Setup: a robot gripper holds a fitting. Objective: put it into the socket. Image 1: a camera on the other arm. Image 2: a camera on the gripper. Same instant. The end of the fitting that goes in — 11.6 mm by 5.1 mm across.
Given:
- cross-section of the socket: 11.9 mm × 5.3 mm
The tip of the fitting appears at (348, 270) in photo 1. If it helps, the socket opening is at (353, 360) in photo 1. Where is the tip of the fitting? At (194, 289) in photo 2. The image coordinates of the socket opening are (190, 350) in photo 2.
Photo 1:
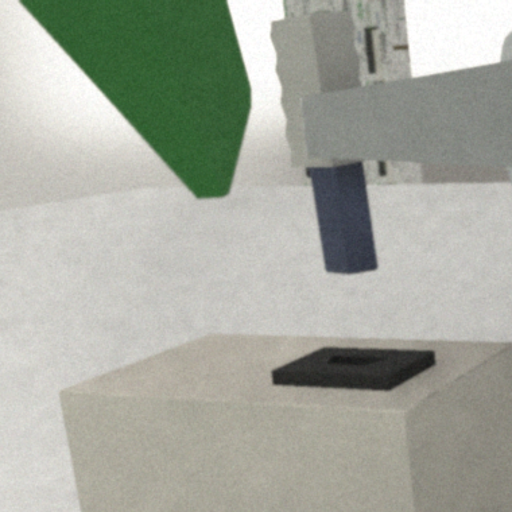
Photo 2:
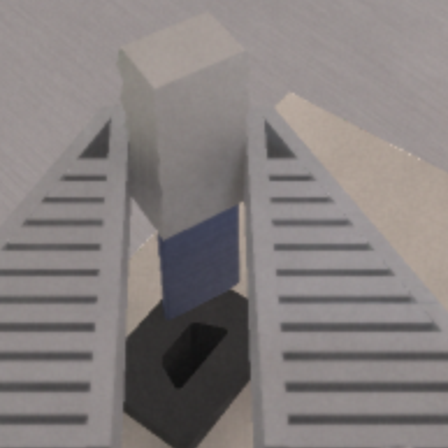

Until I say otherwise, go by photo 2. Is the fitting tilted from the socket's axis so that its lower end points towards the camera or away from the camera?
towards
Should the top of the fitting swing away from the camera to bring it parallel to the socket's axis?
no
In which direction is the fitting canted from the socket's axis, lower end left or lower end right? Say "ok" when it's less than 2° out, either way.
ok
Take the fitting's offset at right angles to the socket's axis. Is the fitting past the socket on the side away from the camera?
No
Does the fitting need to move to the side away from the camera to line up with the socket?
Yes
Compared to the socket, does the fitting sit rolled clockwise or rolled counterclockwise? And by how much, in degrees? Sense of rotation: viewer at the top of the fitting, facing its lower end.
22° clockwise
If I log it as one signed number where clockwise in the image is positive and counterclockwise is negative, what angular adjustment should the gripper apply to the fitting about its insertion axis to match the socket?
-22°
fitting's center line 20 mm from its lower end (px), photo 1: (331, 156)
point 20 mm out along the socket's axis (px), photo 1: (341, 250)
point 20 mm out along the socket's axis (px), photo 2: (185, 266)
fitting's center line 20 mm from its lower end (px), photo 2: (189, 189)
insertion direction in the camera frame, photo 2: [0.03, 0.77, 0.64]
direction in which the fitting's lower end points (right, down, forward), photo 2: [0.04, 0.79, 0.61]
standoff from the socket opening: 16.1 mm
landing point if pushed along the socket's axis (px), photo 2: (197, 356)
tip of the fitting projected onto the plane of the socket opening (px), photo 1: (358, 358)
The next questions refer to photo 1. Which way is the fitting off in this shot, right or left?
It's off to the right.
